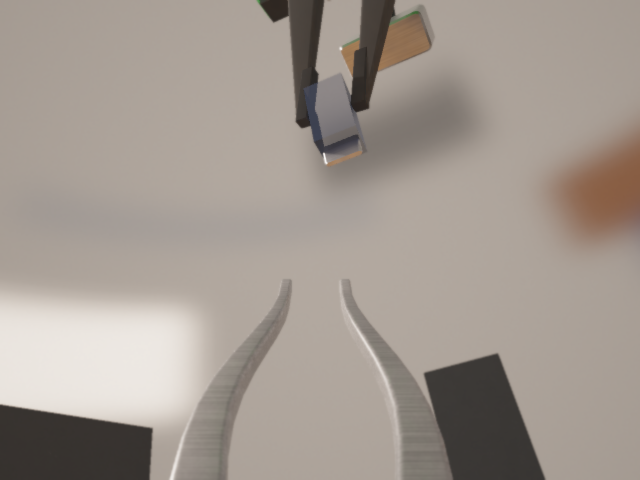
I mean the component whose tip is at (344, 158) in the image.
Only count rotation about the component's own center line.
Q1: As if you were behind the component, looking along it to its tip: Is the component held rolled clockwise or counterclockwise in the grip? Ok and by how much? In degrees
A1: 8 deg counterclockwise
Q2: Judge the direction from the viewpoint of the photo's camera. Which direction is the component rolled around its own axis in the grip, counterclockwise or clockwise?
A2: Clockwise
